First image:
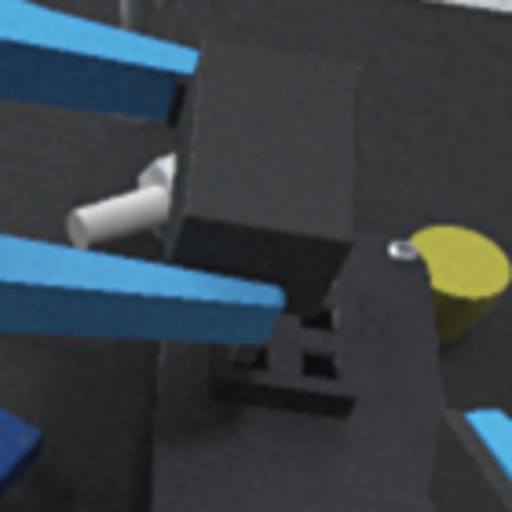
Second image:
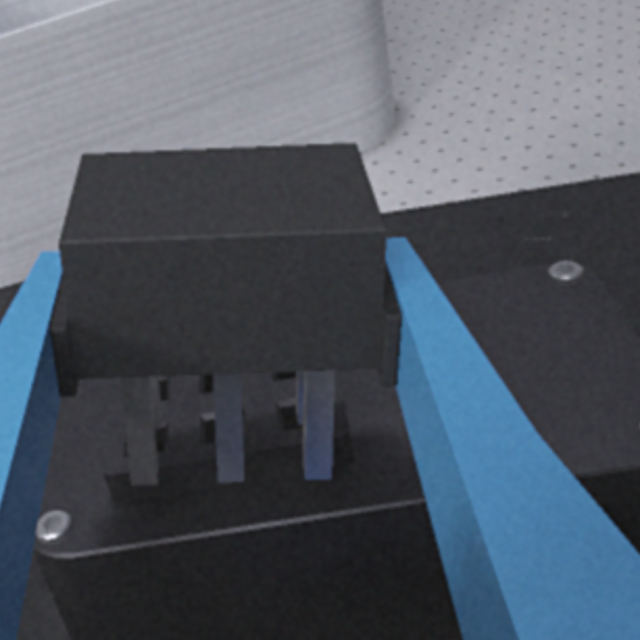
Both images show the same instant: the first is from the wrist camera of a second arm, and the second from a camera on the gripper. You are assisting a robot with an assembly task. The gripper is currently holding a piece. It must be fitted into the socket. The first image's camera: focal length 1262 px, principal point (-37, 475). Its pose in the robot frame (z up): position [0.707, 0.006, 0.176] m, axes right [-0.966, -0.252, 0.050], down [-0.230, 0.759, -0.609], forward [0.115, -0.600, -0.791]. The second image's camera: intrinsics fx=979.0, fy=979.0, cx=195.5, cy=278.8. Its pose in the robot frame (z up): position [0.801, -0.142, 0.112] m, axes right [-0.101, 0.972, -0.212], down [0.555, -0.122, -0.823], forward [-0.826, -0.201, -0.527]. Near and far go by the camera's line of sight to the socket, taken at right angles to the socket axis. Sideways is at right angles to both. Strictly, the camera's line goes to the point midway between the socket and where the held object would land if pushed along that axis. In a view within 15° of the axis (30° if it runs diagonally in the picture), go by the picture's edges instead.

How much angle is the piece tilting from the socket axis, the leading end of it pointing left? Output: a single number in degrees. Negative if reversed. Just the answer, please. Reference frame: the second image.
+9.7
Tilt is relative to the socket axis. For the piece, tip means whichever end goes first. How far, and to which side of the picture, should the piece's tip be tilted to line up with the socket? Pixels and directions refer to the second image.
9.7° to the right
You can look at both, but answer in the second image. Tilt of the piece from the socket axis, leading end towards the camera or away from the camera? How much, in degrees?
towards, 0.4°
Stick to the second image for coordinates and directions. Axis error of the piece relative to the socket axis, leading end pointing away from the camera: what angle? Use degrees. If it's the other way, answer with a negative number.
-0.4
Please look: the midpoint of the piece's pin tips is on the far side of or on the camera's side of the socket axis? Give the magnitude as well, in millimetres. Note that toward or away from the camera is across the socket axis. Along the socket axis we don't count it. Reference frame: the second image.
camera's side, 14.2 mm
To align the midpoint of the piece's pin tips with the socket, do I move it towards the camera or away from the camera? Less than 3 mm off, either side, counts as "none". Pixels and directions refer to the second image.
away
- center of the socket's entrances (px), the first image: (286, 312)
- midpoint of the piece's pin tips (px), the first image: (213, 294)
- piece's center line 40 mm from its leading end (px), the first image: (273, 140)
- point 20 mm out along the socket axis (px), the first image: (315, 229)
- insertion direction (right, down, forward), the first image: [-0.05, 0.61, 0.79]
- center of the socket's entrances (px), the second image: (221, 400)
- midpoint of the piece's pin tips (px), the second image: (229, 444)
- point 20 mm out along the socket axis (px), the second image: (194, 298)
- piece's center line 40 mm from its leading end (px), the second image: (220, 195)
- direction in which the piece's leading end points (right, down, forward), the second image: [0.05, 0.86, 0.51]
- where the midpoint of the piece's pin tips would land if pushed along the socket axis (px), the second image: (233, 460)
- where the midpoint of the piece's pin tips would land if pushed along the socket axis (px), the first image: (209, 307)
